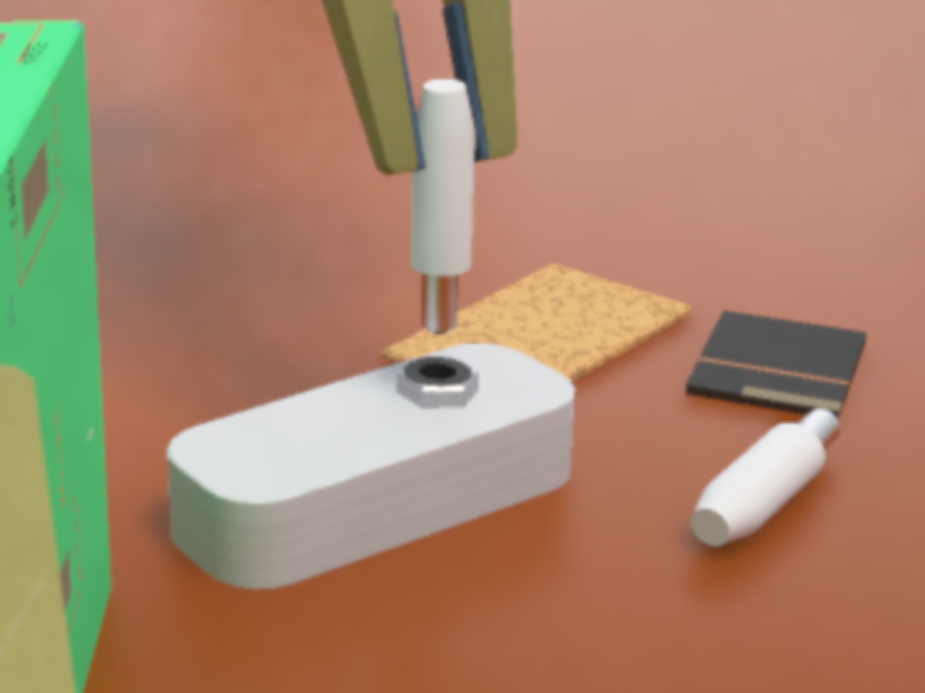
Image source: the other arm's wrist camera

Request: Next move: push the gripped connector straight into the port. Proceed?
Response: Yes. It's lined up and straight, so push it straight in.

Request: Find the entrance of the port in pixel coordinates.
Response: [437, 371]

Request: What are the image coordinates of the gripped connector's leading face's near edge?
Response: [438, 334]

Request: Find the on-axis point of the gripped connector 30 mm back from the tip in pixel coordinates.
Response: [443, 148]

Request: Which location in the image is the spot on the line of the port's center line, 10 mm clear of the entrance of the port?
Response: [438, 313]

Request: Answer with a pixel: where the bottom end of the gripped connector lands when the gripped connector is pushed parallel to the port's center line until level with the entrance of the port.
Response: [438, 371]
